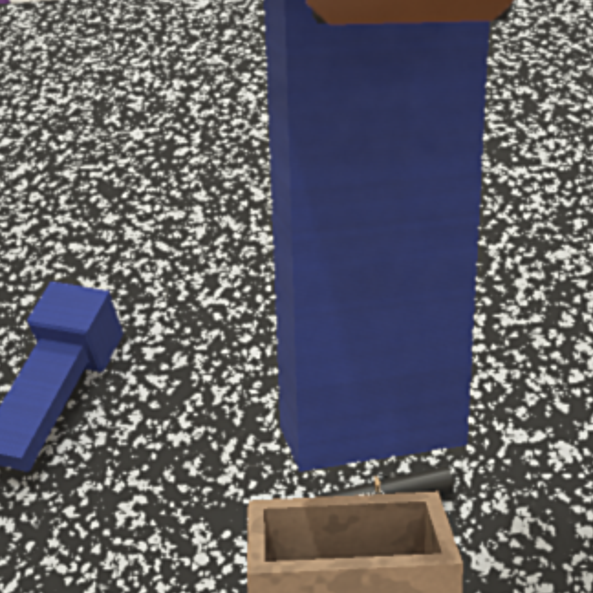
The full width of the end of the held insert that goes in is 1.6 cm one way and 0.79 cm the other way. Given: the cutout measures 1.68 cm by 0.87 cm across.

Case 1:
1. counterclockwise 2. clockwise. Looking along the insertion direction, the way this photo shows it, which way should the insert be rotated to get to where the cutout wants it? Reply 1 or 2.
2
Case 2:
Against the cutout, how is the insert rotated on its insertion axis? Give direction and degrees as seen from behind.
Anticlockwise 11°
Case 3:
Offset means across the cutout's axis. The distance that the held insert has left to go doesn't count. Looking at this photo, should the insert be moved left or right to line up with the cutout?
It should be moved left.
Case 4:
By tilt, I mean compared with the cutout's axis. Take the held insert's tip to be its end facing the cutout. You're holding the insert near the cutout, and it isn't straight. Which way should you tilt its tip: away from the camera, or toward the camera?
toward
